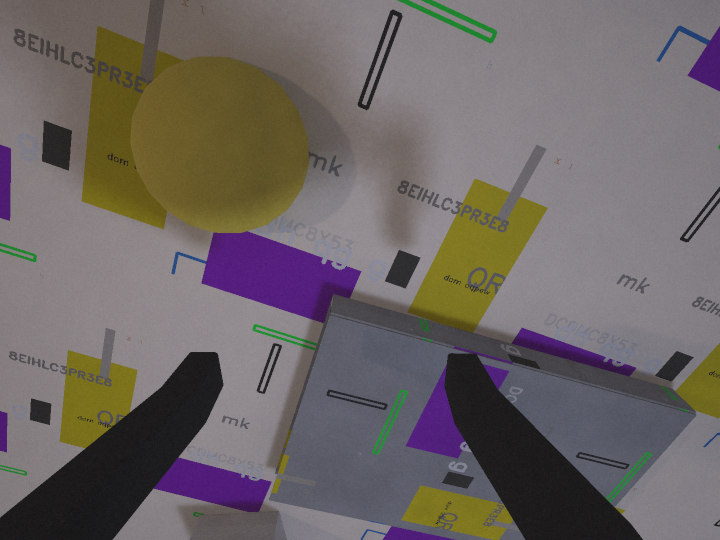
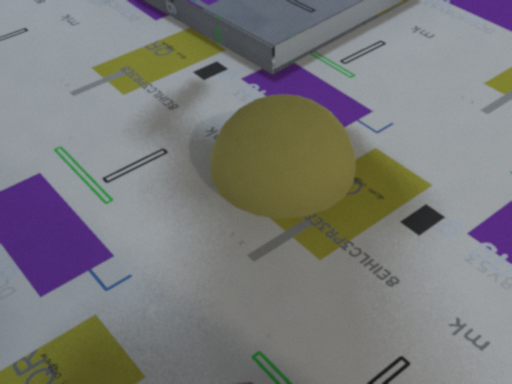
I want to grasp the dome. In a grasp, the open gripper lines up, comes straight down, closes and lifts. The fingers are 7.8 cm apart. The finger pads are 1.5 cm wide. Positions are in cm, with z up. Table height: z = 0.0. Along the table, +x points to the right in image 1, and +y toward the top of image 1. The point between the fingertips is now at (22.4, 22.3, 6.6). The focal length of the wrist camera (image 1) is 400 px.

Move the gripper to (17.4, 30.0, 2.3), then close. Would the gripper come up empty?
Yes

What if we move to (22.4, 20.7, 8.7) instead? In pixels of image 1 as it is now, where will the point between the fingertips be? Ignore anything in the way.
(330, 453)

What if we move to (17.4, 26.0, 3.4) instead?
(206, 238)
